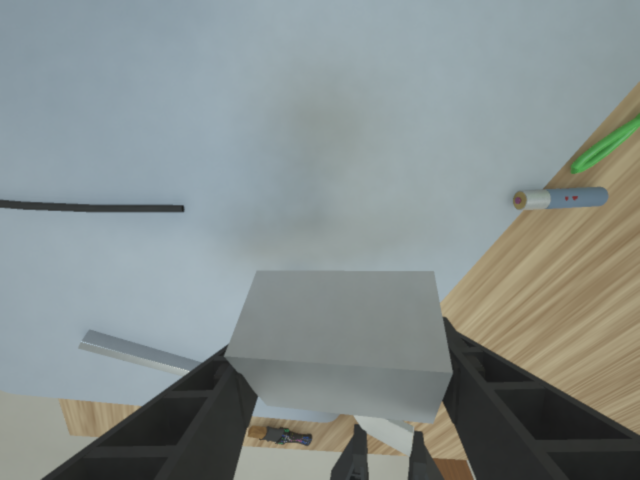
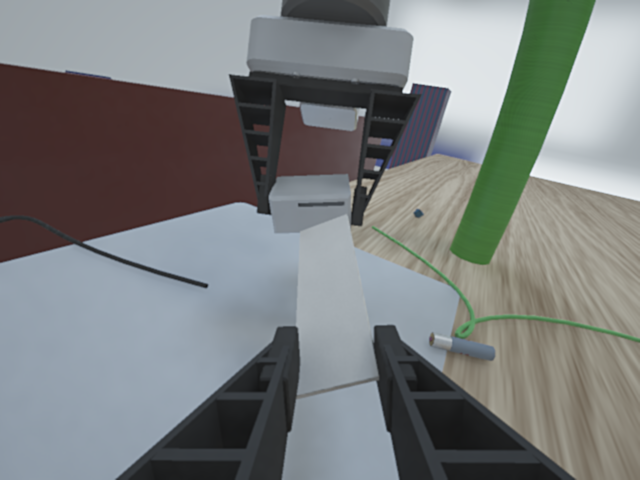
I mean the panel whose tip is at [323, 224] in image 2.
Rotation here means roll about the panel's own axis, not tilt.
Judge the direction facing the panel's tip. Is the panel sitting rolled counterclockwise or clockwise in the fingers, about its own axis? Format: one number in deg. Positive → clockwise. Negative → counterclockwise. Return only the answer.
20
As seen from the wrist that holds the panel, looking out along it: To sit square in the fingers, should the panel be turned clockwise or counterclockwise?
clockwise
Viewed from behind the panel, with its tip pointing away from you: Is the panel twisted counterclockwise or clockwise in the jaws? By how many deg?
20° counterclockwise
